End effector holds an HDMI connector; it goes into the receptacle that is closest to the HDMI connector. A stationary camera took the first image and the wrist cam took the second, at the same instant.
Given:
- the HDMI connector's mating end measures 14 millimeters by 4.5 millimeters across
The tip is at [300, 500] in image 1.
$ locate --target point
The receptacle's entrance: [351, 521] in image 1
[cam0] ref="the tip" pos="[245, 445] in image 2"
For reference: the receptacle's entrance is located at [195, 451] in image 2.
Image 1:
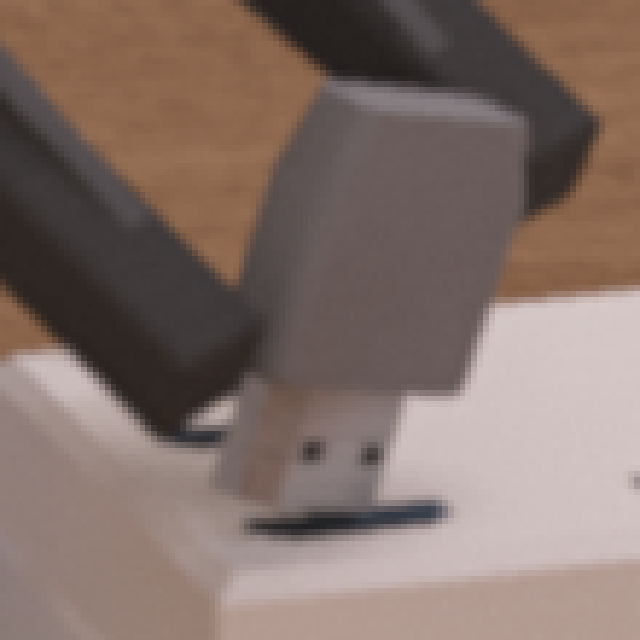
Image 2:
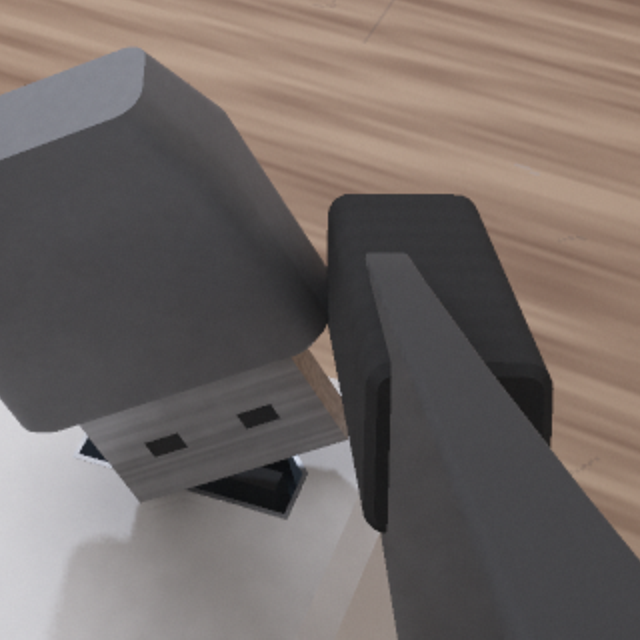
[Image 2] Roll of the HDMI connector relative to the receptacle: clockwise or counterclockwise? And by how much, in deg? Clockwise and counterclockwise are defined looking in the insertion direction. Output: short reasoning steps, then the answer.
Across its tip, its midline runs from [144, 476] to [349, 413]
Matched to the receptacle, that would run from [156, 437] to [340, 454]
So it's rolled about 25° counterclockwise
So: 25° counterclockwise

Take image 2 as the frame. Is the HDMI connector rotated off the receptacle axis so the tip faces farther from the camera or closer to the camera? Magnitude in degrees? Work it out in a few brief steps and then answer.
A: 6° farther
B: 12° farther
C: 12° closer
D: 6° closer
If it were straight, the HDMI connector would be seen about 36° from end-on
It's seen about 48° from end-on
Its rear end leans 48 - 36 = 12° farther from the camera, so its tip points closer to the camera
So: C

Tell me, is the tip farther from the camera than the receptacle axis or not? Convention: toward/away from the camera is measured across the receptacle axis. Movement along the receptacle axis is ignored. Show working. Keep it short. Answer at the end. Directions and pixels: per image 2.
Image 2: tip at [245, 445], receptacle at [195, 451]
Image 1: tip at [300, 500], receptacle at [351, 521]
Let g be the gap along the axis, d the offset away from image 2's camera, and s the offset to the right in image 2
s ≈ 3.0 mm
In image 2 it looks -0.7 mm out along the axis: 0.59 g + 0.81 d - 0.01 s = -0.7
In image 1 it looks 1.4 mm out along the axis: 0.94 g - 0.17 d - 0.3 s = 1.4
Solving: g = 2.0 mm, d = -2.3 mm
So: no

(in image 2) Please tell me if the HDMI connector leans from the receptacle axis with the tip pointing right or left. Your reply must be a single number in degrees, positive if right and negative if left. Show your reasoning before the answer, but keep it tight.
Tip at [245, 445]
20 mm back along its center line: [86, 229]
If it were straight, that would be at [177, 239]
The difference has a component of 82.7 px left
At about 17.91 px/mm, that's 82.7 / 17.91 = 4.6 mm
Its rear end leans asin(4.6 / 20) = 13° that way, so its tip points right
So: 13

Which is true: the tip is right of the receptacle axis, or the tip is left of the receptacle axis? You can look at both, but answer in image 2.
right

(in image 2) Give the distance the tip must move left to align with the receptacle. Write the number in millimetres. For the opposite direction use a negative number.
3.0

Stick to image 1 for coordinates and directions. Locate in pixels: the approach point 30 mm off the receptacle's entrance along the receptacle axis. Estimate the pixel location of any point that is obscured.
[359, 101]

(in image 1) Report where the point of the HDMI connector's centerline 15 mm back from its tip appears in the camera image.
[365, 294]

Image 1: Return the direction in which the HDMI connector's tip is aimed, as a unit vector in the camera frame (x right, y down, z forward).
[-0.30, 0.94, 0.19]

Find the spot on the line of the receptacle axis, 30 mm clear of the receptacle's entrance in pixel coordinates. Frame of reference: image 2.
[82, 133]

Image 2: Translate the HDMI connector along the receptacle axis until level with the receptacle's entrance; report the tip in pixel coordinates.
[251, 464]

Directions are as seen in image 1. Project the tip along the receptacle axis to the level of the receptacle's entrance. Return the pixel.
[300, 528]

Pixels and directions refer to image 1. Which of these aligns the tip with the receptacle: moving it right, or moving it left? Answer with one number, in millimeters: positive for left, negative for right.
-3.5
